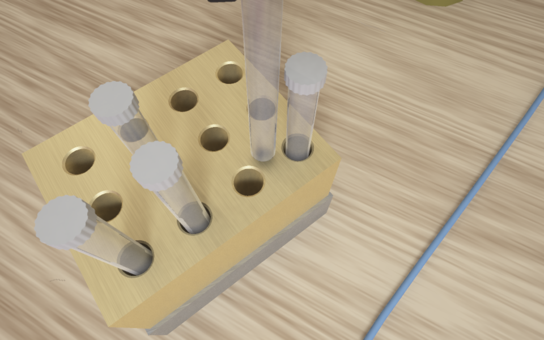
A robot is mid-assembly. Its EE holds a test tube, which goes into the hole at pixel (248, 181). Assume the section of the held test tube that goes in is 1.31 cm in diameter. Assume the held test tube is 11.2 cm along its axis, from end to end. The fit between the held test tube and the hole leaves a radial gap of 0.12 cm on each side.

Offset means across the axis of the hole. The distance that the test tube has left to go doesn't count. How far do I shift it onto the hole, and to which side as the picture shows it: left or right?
9.5 mm to the left

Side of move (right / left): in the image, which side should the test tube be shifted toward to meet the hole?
Left

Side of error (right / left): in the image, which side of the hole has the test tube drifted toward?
Right

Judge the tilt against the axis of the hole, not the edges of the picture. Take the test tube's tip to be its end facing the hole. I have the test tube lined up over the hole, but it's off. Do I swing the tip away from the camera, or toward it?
Away from the camera.

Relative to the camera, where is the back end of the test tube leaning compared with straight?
Away from the camera

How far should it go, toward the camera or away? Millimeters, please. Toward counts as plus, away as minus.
+14.1 mm

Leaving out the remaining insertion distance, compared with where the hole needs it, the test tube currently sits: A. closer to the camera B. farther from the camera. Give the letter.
B

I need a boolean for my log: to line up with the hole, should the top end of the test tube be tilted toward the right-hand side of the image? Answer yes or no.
no
